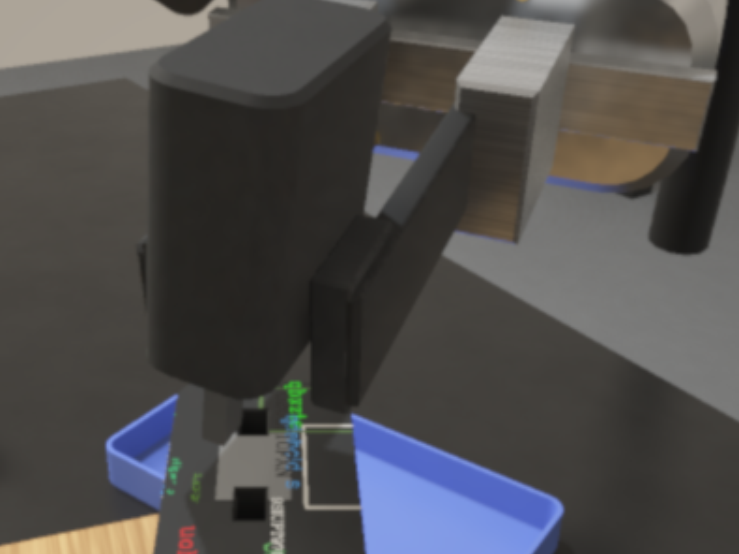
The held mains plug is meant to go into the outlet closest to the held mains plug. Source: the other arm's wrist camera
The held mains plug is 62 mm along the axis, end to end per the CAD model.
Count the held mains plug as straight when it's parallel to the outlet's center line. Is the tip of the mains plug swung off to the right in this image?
No.
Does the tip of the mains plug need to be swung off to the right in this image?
Yes.
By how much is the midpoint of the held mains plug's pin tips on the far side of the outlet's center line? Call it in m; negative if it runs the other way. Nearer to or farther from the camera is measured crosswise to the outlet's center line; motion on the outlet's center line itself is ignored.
0.0001
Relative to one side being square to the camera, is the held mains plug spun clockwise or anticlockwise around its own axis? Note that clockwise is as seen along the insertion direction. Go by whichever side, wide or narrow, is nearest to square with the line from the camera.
Clockwise
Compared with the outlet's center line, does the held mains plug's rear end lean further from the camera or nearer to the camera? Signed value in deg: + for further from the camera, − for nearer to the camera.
-3.3
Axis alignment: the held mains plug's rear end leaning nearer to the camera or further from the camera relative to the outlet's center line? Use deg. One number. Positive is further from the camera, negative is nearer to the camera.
-3.3
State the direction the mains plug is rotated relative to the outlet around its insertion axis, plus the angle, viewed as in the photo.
clockwise, 23.8°
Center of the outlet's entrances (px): (252, 460)
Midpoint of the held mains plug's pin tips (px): (250, 394)
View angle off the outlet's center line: 49.6°
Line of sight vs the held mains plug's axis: 50.3°
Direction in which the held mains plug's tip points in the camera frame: [-0.08, 0.83, 0.55]
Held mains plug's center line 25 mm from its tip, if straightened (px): (248, 266)
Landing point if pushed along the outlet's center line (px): (251, 459)
